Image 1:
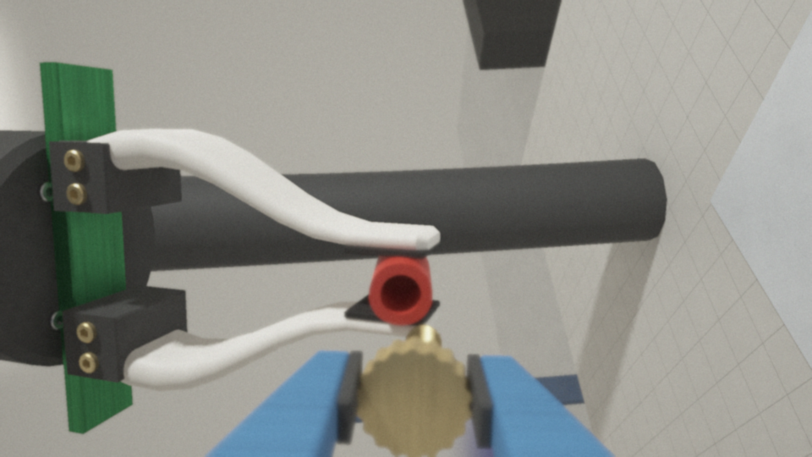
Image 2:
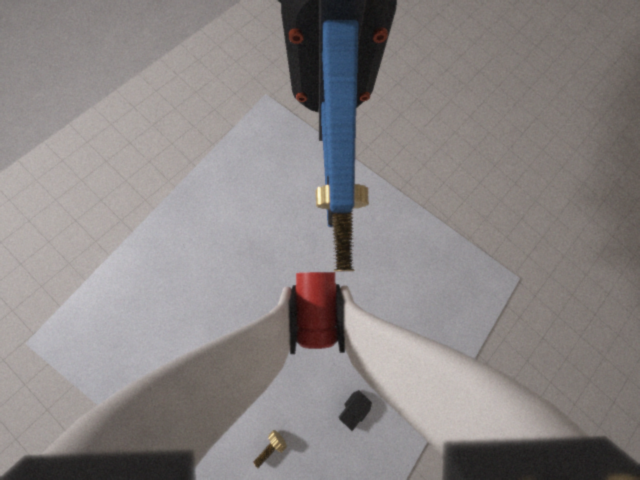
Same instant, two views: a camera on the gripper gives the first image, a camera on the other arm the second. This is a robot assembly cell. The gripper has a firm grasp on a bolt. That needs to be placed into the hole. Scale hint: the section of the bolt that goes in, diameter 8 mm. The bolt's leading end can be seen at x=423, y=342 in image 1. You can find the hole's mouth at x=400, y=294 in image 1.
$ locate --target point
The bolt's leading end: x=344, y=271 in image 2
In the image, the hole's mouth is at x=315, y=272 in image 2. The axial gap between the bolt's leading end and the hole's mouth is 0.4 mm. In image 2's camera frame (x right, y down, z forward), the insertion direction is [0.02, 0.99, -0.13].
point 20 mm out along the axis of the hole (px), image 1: x=398, y=325
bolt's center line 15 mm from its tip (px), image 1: x=419, y=370
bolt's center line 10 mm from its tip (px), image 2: x=343, y=243
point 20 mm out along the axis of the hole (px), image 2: x=314, y=215
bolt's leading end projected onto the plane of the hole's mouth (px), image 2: x=344, y=272
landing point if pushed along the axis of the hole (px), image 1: x=423, y=341
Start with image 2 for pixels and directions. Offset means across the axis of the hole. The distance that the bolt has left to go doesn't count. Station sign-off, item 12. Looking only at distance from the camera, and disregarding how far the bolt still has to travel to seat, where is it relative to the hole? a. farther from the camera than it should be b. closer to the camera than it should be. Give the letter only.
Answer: a
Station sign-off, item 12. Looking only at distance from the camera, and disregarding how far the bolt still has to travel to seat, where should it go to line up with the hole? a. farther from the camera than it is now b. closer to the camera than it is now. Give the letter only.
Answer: b
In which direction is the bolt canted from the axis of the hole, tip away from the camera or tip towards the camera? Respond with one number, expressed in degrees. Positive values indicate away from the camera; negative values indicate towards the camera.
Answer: +4
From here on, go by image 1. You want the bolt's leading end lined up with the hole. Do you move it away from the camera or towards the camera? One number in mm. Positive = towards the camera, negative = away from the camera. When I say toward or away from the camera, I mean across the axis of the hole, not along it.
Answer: +10
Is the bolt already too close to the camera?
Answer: No
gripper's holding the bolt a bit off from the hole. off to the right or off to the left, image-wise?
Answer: to the right
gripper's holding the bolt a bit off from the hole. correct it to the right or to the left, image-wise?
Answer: to the left
